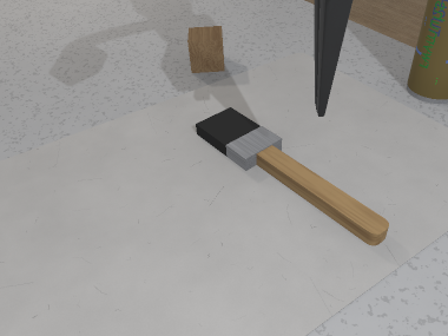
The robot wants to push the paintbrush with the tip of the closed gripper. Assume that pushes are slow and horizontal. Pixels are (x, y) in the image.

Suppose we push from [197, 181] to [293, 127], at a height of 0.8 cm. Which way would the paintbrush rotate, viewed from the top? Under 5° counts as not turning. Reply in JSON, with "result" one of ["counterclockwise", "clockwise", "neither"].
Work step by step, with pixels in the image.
In the image, it goes mostly right.
The center of mass is at [269, 158].
The push's line passes above the center of mass.
Pushing right, above the center of mass, turns it clockwise.
Answer: {"result": "clockwise"}
